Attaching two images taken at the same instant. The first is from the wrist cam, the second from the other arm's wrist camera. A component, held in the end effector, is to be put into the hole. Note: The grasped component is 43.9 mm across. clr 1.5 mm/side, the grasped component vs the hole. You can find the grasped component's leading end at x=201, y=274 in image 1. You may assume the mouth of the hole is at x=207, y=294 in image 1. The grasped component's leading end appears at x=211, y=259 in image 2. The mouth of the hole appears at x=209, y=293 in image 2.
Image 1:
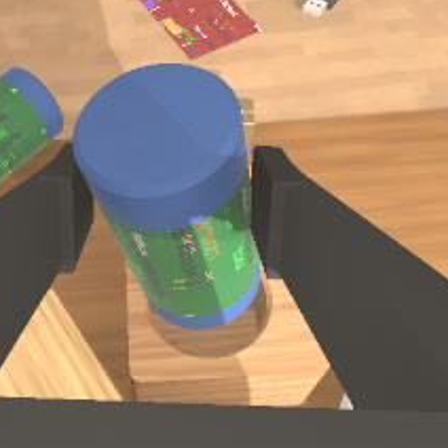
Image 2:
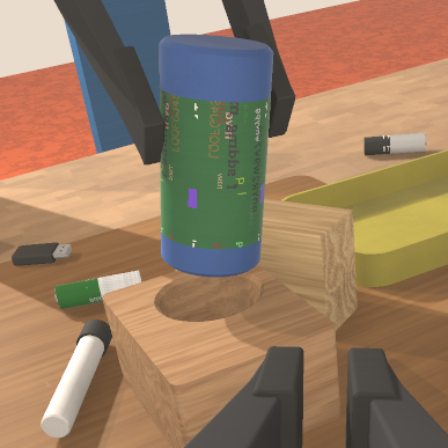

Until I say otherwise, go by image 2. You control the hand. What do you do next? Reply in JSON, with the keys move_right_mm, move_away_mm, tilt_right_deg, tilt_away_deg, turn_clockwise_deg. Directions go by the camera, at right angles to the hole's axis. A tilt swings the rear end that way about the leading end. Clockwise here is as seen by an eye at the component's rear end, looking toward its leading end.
{"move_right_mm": -3.4, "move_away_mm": -0.2, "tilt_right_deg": -11, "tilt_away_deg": -3, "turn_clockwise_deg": 0}
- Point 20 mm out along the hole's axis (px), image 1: x=210, y=272
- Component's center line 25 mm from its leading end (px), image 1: x=191, y=242
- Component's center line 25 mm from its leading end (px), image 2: x=212, y=204
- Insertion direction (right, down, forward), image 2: [0.09, 0.80, 0.59]
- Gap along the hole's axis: 16.4 mm
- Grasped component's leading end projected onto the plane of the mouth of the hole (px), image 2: x=216, y=292
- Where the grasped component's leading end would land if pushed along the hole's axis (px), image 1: x=198, y=293
